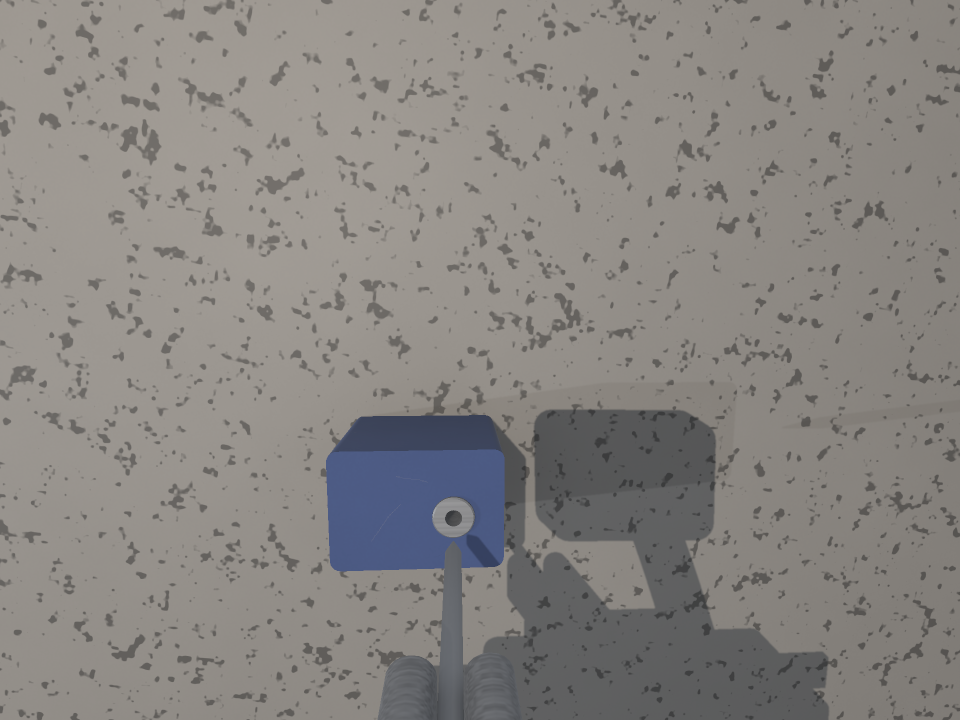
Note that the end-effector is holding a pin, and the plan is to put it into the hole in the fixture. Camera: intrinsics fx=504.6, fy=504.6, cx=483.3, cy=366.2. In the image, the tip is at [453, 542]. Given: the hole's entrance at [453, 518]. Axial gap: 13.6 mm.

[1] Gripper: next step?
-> It's lined up and straight, so guide it straight in.
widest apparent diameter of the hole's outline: 17 px
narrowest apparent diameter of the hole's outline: 16 px
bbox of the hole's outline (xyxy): [445, 510, 462, 526]
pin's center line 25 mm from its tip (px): [452, 600]
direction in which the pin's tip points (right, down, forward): [-0.05, -0.13, 0.99]
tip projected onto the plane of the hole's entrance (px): [453, 519]
